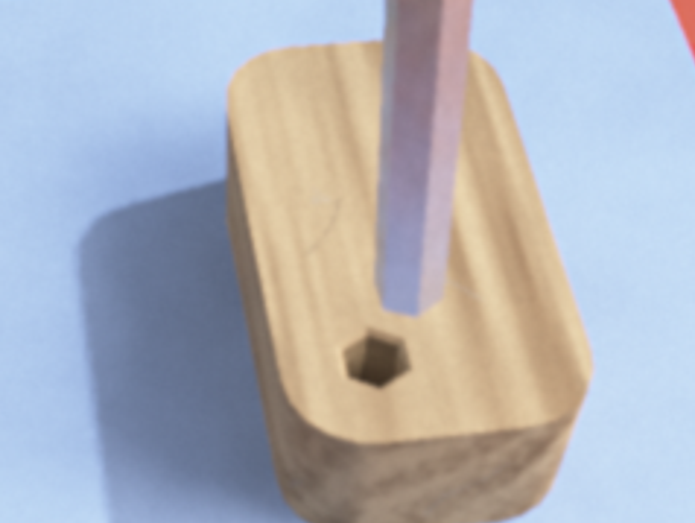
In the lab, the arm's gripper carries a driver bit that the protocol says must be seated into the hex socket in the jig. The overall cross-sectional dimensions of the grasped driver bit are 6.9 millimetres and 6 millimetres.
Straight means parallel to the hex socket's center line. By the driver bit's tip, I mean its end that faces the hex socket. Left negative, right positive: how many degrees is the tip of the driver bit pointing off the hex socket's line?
4°
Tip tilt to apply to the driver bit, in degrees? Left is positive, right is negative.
+4°
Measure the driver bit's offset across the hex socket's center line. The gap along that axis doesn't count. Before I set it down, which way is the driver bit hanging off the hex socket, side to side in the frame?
Right
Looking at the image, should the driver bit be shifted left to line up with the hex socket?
Yes
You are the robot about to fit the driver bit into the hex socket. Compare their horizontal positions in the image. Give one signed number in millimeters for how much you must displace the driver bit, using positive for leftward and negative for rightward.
+2 mm
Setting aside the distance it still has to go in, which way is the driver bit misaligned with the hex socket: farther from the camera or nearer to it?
Nearer
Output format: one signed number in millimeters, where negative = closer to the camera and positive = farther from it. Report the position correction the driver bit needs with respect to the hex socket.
3
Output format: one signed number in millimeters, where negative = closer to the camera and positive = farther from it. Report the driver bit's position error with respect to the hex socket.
-3
